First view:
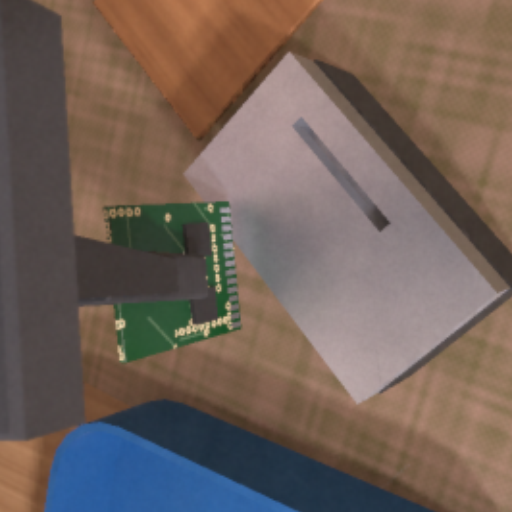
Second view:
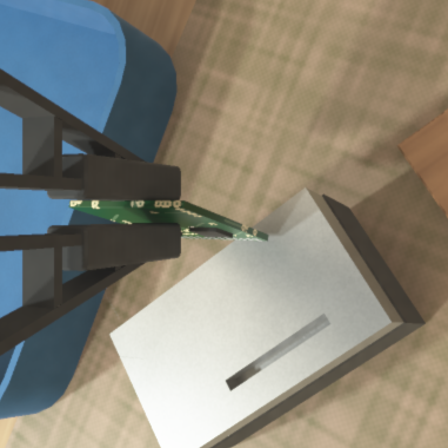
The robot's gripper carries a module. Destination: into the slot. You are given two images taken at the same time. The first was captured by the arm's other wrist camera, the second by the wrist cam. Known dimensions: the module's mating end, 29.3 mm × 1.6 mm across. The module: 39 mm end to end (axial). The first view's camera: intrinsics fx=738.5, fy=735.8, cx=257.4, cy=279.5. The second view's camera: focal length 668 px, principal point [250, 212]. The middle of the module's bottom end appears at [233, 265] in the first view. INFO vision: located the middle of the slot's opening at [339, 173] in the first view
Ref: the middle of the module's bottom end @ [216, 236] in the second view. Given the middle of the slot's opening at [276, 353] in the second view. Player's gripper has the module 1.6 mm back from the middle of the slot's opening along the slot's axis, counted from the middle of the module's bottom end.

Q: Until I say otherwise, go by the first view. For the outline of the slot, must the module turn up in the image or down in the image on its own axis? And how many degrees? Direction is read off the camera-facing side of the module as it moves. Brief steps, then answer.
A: Across its leading end, its midline runs from [226, 201] to [239, 328]
Matched to the slot, that would run from [197, 217] to [270, 315]
So it's rolled about 37° down in the image
Answer: Up, 37°
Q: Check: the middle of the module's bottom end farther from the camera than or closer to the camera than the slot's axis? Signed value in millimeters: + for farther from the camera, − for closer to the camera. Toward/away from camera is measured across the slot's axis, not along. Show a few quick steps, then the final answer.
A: The first view: leading end at [233, 265], slot at [339, 173]
The second view: leading end at [216, 236], slot at [276, 353]
Let g be the gap along the axis, d the offset away from the first view's camera, and s the offset downward in the first view
s ≈ 19.7 mm
In the first view it looks 21.4 mm out along the axis: 0.41 g + 0.9 d - 0.14 s = 21.4
In the second view it looks 12.4 mm out along the axis: 0.4 g - 0.22 d + 0.89 s = 12.4
Solving: g = 1.5 mm, d = 26.1 mm
Answer: 26.1
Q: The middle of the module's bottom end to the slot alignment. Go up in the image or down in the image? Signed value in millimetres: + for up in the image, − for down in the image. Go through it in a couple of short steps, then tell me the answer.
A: Leading end at [233, 265], slot at [339, 173]
Gap along the axis ≈ 1.6 mm
Pushed straight in, it lands at [236, 265]
Its miss has a component of 89.4 px down in the image
Scale that way ≈ 4.54 px/mm
Offset = 89.4 / 4.54 = 19.7 mm
Answer: 19.7
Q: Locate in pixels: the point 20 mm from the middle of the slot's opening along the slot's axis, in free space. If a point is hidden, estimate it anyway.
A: [296, 168]
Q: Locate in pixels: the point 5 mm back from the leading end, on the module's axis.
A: [220, 267]
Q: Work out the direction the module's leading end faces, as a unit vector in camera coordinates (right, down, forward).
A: [0.54, -0.11, 0.83]
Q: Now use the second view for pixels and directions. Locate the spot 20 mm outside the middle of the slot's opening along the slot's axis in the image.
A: [239, 356]
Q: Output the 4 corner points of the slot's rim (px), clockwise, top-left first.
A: [224, 380], [324, 313], [330, 324], [230, 391]
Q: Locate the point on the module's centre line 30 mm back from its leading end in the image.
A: [147, 212]
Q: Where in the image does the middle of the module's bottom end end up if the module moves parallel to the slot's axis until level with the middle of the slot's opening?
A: [219, 237]
